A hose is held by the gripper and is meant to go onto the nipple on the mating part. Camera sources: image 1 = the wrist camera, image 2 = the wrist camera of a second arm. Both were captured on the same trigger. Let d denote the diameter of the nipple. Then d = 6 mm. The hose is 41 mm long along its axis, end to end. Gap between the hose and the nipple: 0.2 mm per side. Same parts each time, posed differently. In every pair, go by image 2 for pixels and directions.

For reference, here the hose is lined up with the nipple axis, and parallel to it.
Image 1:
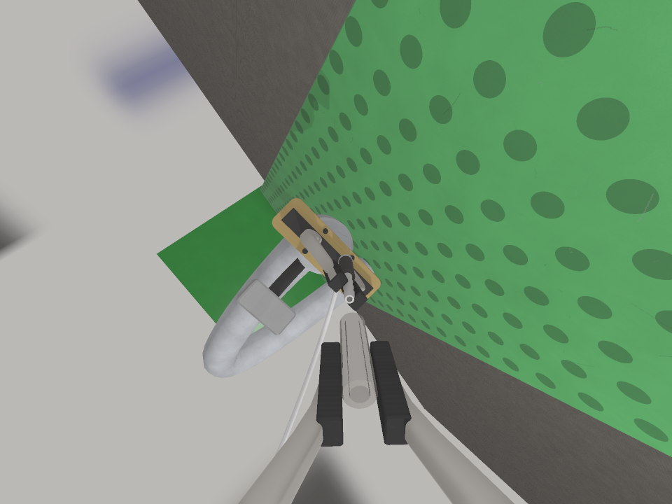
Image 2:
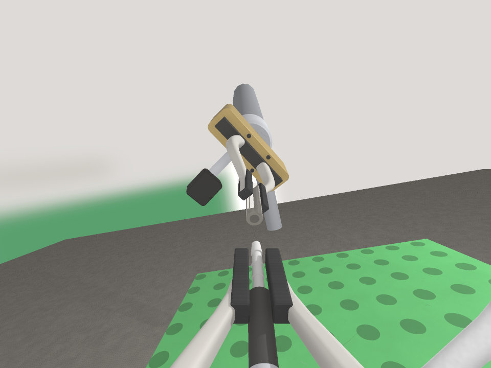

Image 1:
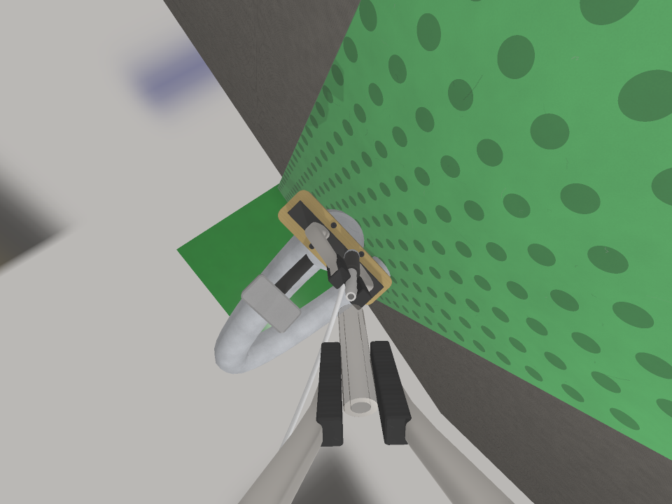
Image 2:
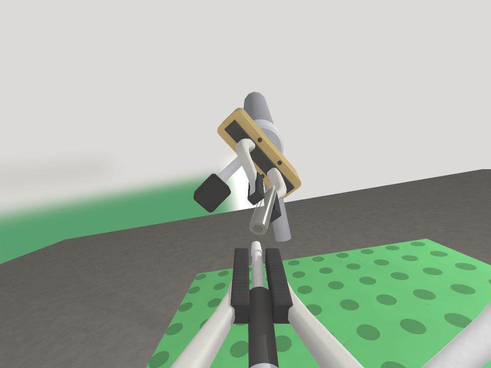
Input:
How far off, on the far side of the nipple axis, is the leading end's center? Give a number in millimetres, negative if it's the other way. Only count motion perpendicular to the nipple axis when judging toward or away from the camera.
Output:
-1
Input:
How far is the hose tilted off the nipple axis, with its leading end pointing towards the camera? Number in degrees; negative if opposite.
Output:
-6
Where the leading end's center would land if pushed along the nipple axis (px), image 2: [258, 242]

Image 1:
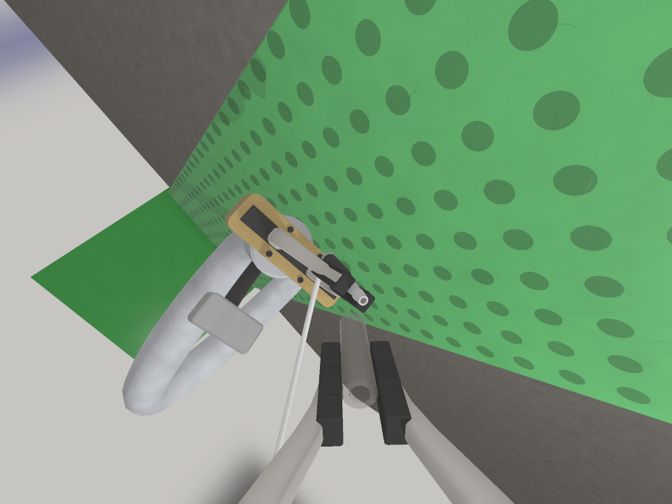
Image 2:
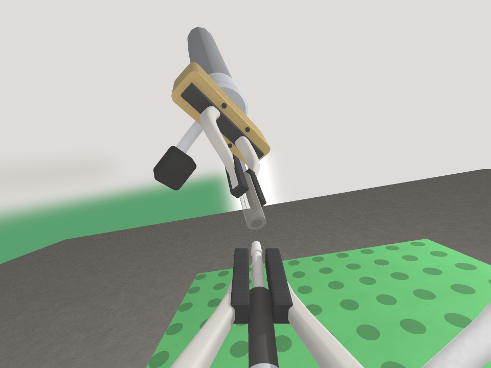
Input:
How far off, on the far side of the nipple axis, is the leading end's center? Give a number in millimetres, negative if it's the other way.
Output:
-10
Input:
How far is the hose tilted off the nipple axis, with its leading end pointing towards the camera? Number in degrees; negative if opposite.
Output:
-13
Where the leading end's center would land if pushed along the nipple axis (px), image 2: [257, 229]
